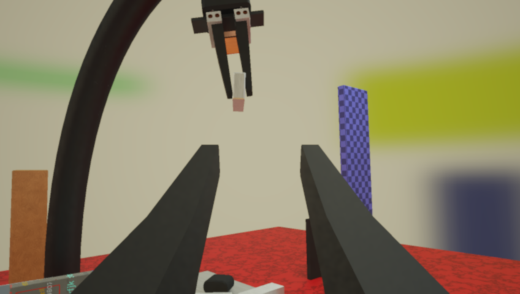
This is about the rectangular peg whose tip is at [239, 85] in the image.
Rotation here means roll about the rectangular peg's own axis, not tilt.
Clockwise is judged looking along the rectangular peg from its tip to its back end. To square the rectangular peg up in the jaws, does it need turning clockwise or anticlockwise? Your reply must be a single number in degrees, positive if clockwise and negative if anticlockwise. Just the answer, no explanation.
-10
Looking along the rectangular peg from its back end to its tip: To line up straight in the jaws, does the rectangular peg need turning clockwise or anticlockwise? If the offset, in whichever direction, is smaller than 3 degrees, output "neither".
clockwise
